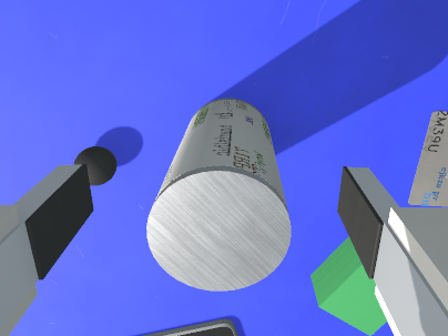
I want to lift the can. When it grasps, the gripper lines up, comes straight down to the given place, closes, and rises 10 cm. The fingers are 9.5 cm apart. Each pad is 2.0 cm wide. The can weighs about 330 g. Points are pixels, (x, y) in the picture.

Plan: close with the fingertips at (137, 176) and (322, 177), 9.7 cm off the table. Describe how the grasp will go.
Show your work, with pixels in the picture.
Way in: clear.
The fingers overlap it by 2.5 cm from their tips.
Width at the pads: 6.4 cm
Once gripped, the pads press on it about 15° from head-on.
Weight: about 330 g
Center of mass: (225, 173), 1.6 cm horizontally from the middle of where it's gripped
The pads can hold that.
Answer: It's held firmly, and lifts cleanly.
